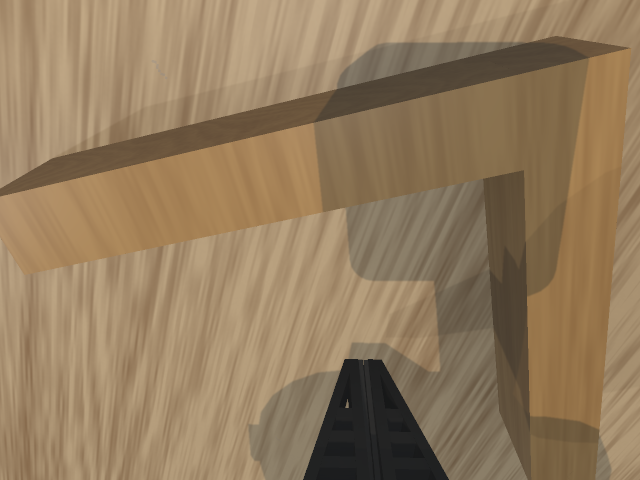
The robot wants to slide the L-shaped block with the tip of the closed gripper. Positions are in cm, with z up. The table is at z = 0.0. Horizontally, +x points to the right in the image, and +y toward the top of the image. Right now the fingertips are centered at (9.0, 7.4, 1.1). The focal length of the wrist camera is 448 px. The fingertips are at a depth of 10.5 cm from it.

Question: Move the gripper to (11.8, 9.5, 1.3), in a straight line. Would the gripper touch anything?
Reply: Yes.
